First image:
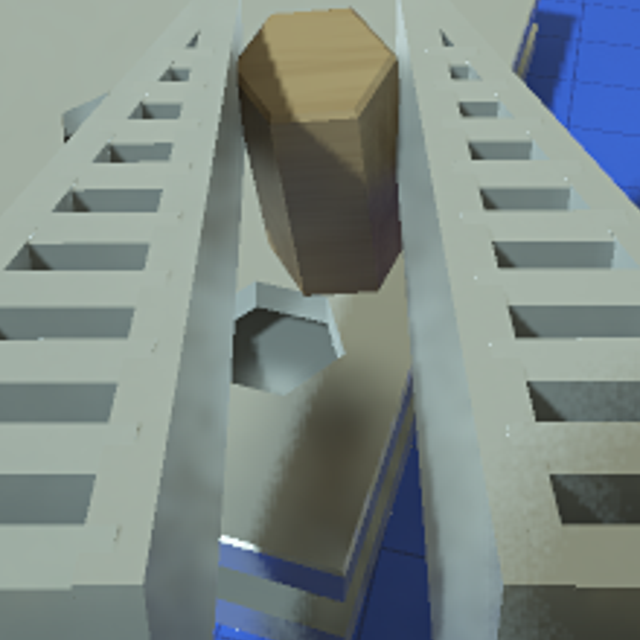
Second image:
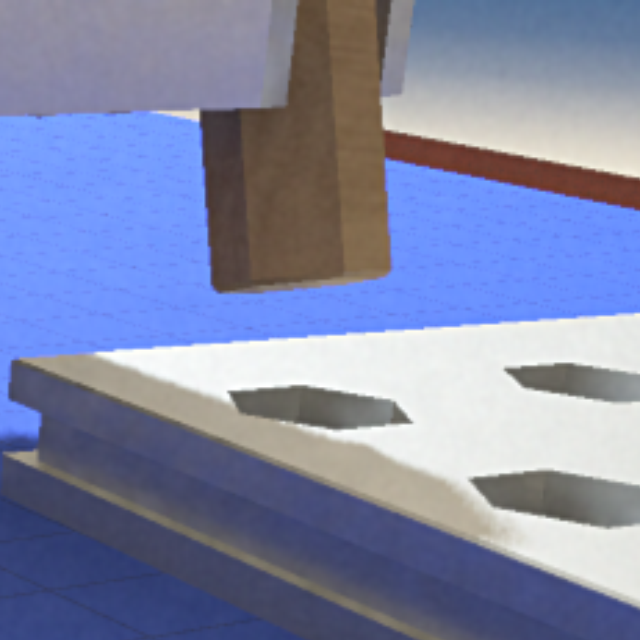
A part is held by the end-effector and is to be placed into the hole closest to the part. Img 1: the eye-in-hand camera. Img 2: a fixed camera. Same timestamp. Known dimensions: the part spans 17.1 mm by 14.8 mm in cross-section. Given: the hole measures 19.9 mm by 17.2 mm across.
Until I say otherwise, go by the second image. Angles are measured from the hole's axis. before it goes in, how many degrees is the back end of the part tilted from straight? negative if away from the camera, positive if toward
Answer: -13°
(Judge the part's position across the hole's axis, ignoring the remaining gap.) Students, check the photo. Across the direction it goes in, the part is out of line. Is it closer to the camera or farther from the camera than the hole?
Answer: Closer
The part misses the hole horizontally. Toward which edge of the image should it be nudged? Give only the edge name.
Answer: right
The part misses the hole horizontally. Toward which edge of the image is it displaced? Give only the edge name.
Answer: left
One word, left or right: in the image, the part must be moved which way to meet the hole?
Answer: right
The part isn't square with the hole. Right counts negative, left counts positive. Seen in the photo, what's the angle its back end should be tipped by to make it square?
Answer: -11°
